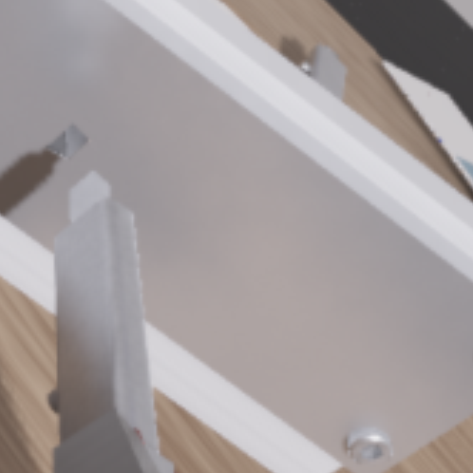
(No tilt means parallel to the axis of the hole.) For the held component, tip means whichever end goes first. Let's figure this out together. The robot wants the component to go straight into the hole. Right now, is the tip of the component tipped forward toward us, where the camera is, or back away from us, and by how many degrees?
Forward toward us, 2 degrees.

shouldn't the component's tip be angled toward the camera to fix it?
no

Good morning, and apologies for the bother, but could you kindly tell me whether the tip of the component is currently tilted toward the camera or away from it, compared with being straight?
Toward

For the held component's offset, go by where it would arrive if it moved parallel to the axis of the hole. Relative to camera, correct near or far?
Far

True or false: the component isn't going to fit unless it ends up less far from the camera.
False

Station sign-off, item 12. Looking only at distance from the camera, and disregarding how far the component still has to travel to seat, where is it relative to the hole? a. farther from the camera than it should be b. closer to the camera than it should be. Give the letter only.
b

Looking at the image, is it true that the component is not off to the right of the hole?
No

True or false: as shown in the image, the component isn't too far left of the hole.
True
